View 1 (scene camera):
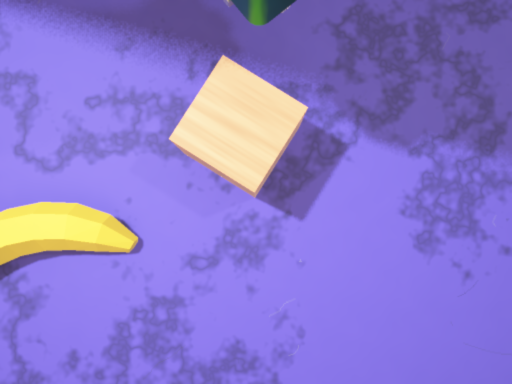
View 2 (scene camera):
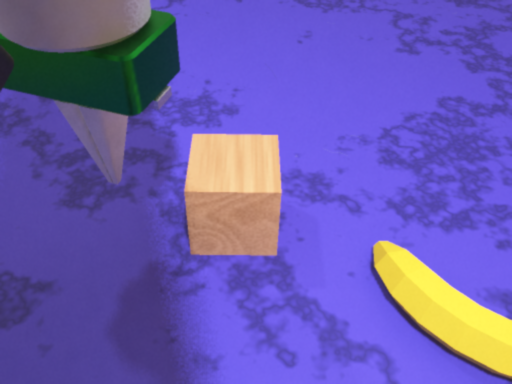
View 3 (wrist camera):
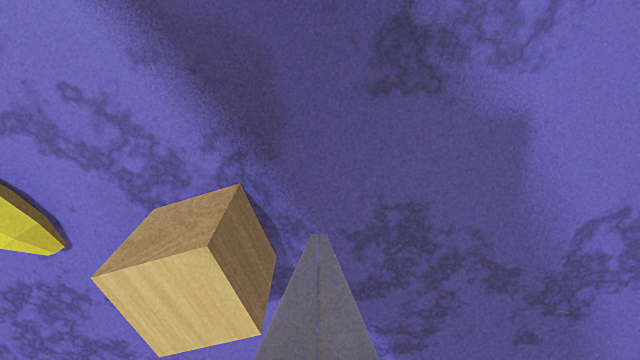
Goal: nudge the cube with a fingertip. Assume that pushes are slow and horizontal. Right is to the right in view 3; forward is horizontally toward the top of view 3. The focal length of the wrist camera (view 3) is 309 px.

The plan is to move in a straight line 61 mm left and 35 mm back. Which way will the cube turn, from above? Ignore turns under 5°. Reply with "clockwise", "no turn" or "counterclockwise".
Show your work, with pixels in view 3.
The push goes from (318, 237) to (195, 295).
In view 3, it goes mostly left.
The center of mass is at (201, 265). Projected to the push's height, it's at (184, 298).
The push's line passes through the center of mass.
Pushing left, through the center of mass, slides it with almost no turn.
Answer: no turn

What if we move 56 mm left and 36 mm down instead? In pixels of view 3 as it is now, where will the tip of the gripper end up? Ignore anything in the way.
(216, 196)

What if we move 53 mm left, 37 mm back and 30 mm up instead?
(187, 356)

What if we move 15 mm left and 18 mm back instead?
(285, 268)

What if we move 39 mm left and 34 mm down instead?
(247, 198)

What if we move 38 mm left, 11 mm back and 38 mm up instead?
(209, 329)

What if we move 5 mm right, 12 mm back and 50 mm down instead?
(328, 201)

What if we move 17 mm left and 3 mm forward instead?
(279, 231)

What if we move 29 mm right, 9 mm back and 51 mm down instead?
(367, 197)
